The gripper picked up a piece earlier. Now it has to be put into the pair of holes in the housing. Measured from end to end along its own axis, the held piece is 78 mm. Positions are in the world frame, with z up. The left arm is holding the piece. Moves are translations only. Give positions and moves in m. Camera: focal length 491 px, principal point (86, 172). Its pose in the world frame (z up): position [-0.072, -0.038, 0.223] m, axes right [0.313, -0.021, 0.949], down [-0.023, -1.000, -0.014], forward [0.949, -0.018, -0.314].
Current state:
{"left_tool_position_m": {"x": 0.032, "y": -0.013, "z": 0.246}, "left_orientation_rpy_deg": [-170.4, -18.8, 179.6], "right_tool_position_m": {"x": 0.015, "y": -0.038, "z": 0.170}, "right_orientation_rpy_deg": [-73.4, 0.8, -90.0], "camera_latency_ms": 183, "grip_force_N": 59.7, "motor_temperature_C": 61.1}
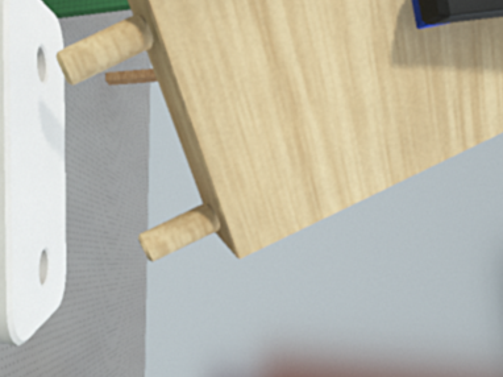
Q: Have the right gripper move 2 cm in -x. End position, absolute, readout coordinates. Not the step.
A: {"x": -0.005, "y": -0.038, "z": 0.170}
